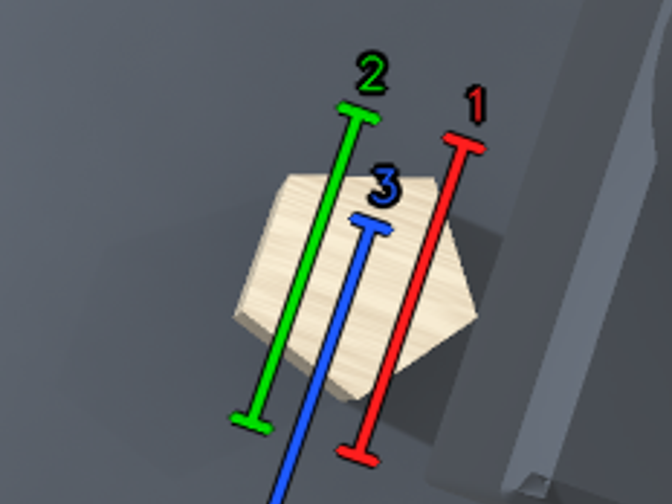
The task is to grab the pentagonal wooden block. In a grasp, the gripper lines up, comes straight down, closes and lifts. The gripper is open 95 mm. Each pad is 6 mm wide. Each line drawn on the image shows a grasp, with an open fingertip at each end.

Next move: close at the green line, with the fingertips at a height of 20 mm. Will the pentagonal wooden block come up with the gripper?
Yes
